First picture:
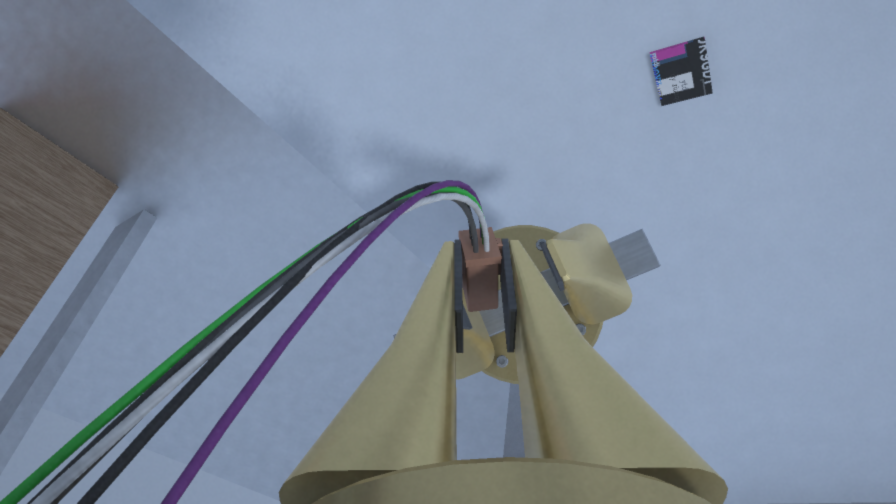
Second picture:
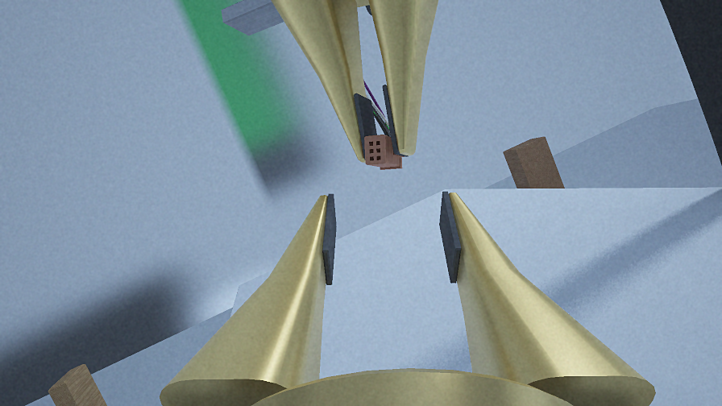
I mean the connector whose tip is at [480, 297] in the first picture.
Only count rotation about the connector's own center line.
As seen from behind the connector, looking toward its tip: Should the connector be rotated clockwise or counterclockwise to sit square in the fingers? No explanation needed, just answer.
clockwise
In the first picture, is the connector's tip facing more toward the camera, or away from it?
away
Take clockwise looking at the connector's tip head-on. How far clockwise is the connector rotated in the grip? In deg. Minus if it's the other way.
8
